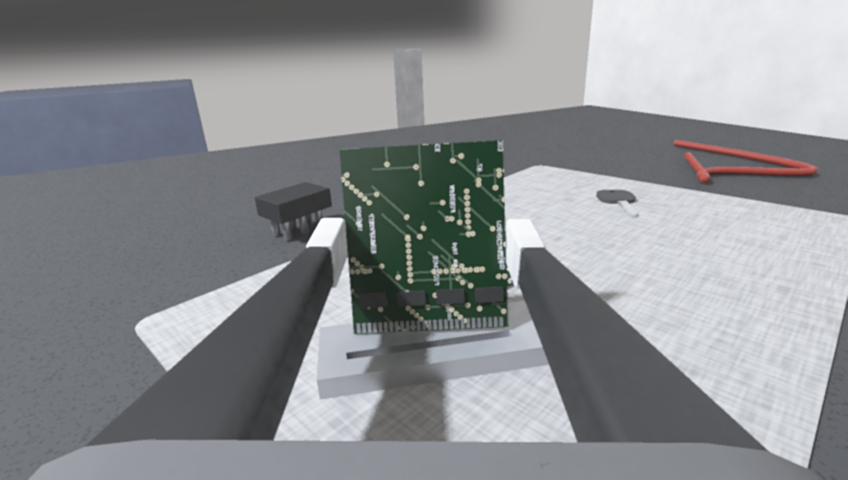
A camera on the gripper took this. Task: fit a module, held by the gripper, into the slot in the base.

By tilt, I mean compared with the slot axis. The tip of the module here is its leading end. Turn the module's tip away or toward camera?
away
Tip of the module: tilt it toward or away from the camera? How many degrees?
Away, 16.4°
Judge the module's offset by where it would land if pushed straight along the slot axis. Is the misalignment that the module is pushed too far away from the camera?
Yes
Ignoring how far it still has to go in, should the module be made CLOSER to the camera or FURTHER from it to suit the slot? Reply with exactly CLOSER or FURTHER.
CLOSER
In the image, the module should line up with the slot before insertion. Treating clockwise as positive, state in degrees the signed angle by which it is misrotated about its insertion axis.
+10.4°
